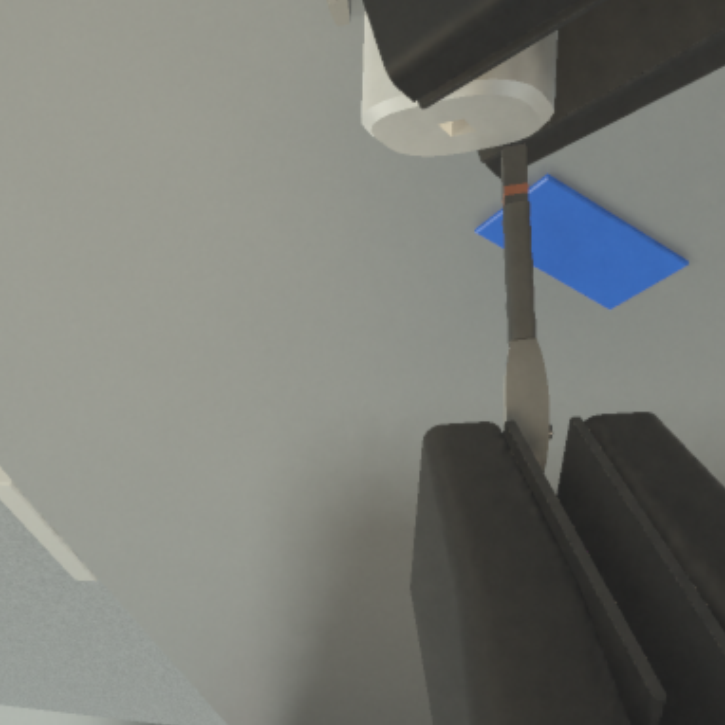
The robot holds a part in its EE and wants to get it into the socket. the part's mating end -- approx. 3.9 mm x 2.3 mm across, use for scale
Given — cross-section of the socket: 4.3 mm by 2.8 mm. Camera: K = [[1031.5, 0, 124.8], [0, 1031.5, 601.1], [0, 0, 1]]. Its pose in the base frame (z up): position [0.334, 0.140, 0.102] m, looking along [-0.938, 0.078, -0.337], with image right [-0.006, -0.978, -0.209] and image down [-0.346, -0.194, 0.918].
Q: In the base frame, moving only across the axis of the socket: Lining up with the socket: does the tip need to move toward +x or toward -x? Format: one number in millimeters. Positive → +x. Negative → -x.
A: 0.6
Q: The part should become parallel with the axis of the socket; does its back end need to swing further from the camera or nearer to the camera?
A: further
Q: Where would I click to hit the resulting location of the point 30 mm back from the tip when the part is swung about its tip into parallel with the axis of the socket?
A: (500, 434)
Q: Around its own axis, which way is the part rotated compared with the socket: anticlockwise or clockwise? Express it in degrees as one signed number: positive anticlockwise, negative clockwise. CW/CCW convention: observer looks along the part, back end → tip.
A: -19.8
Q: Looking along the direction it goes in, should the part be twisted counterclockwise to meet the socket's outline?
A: Yes.
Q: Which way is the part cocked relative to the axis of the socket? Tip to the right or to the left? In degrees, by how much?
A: left, 4.8 deg
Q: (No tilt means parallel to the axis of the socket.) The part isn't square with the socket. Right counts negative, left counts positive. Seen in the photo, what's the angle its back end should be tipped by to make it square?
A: 4.8°
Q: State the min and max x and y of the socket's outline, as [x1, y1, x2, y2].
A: [437, 118, 476, 136]
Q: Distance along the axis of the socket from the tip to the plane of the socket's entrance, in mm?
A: 2.3 mm
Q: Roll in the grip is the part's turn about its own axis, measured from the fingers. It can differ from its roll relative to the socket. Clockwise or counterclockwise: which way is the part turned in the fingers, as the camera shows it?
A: counterclockwise
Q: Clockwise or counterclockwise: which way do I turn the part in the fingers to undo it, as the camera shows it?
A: clockwise
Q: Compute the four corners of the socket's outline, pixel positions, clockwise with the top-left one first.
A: (437, 124), (463, 118), (476, 131), (451, 136)
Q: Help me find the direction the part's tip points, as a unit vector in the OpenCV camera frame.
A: [-0.03, -1.00, 0.05]
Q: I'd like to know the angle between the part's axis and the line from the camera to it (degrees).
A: 66.0 deg
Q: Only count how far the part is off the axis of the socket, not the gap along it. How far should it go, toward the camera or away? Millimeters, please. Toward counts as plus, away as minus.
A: +2.5 mm
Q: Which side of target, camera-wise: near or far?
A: Far.
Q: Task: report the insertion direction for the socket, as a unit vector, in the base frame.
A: [0.43, 0.17, -0.89]
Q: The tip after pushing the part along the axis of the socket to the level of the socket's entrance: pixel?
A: (514, 130)
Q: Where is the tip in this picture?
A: (513, 153)
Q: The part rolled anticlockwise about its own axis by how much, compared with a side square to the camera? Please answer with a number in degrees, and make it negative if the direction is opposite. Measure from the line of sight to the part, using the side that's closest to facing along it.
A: -4.5
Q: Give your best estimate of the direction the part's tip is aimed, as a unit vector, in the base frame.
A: [0.30, 0.23, -0.93]
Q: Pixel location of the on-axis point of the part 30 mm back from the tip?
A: (526, 429)
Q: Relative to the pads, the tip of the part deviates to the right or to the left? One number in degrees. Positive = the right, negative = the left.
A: 0.8
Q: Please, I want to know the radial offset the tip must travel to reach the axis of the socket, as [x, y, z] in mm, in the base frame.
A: [0.6, 6.1, 1.5]
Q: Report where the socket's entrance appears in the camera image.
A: (457, 127)
